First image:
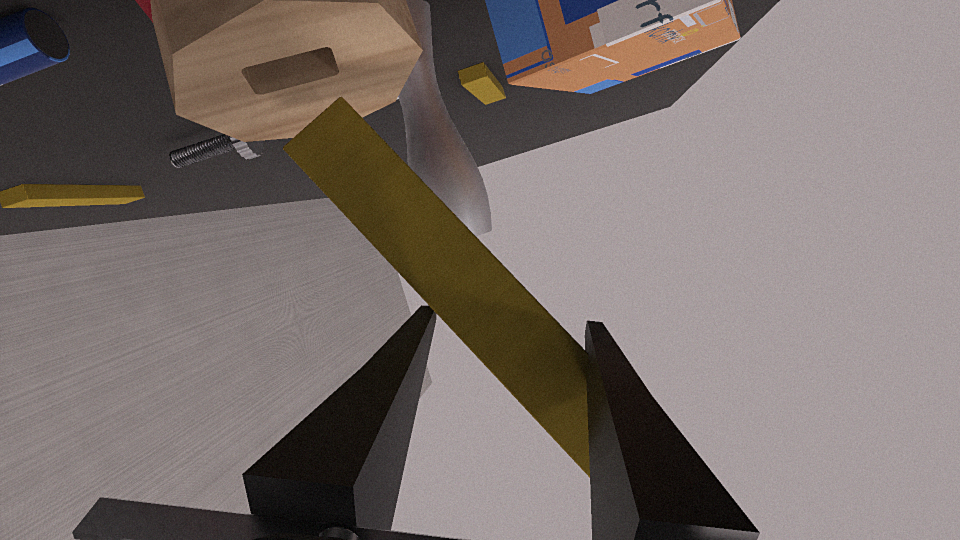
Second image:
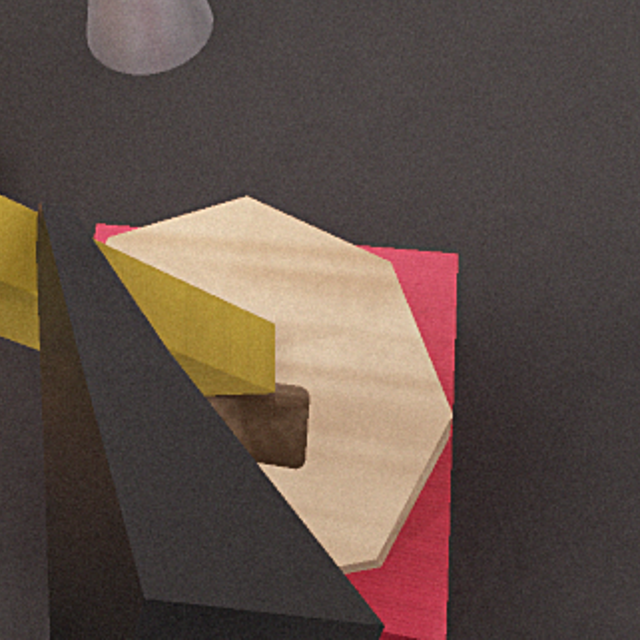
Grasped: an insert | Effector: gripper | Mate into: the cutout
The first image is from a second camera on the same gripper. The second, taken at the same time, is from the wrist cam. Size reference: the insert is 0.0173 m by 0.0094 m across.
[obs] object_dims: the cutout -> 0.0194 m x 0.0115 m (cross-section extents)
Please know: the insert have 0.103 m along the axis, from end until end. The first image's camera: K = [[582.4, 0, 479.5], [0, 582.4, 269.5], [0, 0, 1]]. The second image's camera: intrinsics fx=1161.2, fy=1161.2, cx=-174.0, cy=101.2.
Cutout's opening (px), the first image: (292,71)
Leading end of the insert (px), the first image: (317,128)
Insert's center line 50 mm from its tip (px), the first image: (468,288)
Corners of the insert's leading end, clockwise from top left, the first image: (281,147), (340,94), (350,111), (295,160)
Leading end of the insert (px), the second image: (218,361)
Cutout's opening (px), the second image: (235,417)
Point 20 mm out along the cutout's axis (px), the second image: (215,394)
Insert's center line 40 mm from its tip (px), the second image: (26,281)
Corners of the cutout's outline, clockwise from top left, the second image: (170,368), (310,387), (304,470), (162,446)
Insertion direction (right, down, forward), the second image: [0.42, 0.37, 0.83]
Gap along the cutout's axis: 11.6 mm
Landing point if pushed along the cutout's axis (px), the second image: (230,376)
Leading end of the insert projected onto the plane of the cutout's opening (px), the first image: (303,83)

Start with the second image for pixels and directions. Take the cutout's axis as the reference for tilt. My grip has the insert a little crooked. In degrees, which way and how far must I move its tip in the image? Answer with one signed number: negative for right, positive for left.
24.5°

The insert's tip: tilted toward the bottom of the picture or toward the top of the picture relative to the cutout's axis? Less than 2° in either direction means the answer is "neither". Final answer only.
Down

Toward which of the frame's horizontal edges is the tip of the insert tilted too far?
Toward the bottom edge

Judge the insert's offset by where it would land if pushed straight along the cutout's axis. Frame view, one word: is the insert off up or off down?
up

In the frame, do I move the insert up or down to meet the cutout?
down

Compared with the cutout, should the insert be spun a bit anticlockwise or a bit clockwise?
clockwise

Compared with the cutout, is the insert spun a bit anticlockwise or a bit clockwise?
anticlockwise

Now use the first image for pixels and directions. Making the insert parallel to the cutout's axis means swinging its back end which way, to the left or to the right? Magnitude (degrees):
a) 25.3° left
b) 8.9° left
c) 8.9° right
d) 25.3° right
a

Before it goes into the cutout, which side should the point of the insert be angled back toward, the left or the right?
It should be angled back toward the right.
